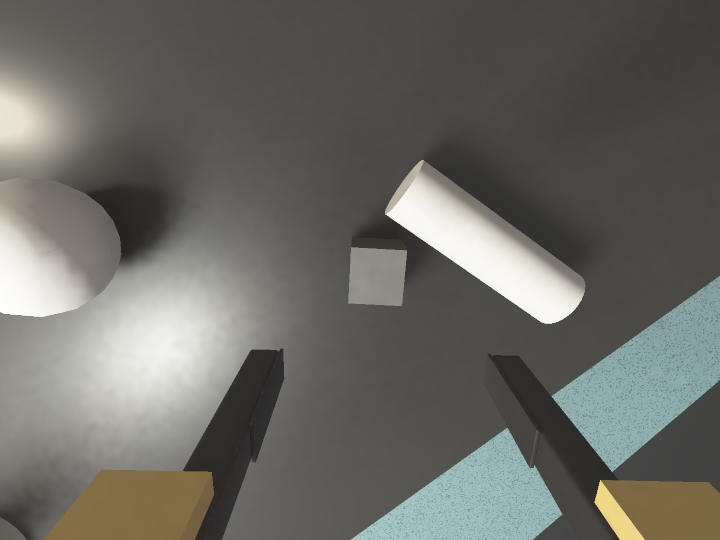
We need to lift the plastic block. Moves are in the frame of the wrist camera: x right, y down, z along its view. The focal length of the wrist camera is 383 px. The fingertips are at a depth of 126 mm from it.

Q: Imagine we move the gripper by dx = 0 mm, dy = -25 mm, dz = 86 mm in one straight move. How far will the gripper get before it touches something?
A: All the way

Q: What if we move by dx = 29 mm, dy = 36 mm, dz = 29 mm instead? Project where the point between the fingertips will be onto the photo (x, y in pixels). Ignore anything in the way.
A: (452, 435)

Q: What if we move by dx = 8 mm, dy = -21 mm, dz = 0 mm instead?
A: (408, 301)
